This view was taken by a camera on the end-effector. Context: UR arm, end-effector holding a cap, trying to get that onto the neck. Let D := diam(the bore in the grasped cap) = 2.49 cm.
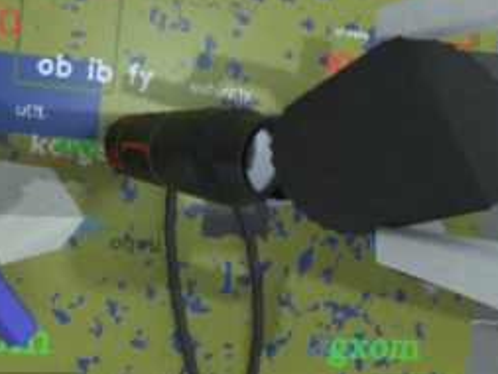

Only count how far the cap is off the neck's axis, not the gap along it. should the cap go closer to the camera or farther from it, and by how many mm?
farther from the camera, 1.2 mm
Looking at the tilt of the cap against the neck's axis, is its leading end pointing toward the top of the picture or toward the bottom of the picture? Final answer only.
down
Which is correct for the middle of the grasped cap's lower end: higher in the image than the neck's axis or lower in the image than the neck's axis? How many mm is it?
higher, 1.4 mm
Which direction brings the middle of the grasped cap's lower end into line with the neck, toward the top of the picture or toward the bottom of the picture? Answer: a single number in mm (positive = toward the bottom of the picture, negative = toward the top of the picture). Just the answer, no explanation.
1.4
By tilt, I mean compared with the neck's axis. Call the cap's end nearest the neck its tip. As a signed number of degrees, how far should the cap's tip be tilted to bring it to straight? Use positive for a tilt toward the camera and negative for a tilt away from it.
+3.7°
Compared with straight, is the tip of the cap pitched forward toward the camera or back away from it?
The tip is pitched back away from the camera.
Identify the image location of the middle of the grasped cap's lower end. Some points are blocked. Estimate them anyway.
[338, 161]
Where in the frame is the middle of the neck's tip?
[282, 162]
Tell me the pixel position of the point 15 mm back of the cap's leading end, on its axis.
[395, 137]
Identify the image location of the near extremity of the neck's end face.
[240, 157]
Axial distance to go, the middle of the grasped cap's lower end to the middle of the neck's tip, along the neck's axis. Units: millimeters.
20.3 mm
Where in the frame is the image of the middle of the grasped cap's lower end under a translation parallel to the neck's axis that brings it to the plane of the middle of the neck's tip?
[278, 155]
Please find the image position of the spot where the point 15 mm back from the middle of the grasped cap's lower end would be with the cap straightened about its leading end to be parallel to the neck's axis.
[400, 167]
